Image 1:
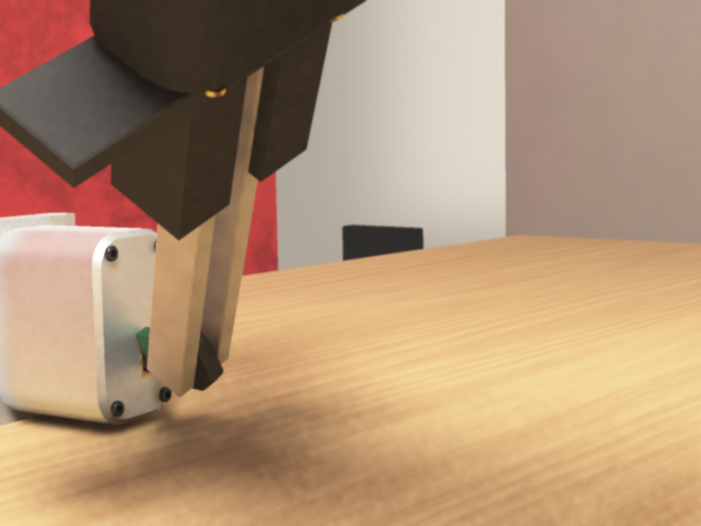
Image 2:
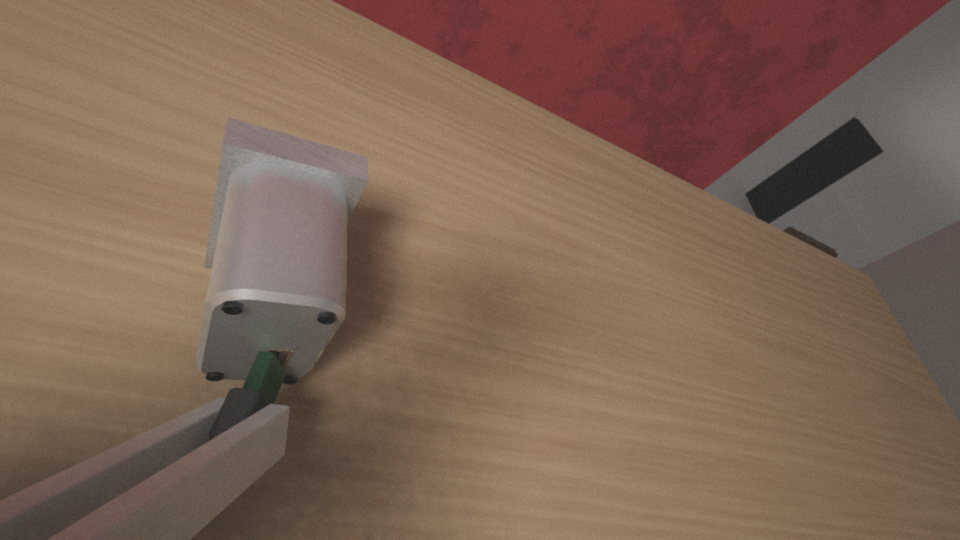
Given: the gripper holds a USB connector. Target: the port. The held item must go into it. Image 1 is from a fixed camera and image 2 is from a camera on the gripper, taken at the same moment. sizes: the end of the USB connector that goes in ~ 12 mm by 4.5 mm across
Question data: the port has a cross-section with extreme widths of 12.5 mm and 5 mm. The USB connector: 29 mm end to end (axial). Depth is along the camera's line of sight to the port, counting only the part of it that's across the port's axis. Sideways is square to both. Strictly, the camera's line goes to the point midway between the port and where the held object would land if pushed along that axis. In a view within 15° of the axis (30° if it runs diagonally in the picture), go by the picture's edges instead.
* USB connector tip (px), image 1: (148, 347)
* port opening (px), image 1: (147, 352)
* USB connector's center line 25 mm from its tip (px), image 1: (200, 358)
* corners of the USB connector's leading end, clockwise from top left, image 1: (134, 334), (145, 325), (162, 360), (151, 369)
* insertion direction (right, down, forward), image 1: [-0.85, -0.04, 0.52]
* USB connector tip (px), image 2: (273, 362)
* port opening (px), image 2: (276, 360)
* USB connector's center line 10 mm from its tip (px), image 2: (258, 395)
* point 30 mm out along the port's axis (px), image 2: (265, 472)
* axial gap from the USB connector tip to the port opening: 0.13 cm
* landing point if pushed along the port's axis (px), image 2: (273, 357)
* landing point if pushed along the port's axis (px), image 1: (145, 347)
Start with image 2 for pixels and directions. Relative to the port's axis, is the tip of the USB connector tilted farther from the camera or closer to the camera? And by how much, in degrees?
farther, 2°
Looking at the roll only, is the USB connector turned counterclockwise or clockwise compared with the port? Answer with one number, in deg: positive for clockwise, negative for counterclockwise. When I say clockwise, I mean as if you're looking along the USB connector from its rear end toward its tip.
-27
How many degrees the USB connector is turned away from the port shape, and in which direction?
27° counterclockwise
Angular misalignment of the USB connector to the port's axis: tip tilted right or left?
right
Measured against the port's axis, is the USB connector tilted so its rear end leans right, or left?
left
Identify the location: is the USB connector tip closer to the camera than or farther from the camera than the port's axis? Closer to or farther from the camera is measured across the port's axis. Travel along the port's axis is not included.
closer
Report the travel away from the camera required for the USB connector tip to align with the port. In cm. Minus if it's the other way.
0.17
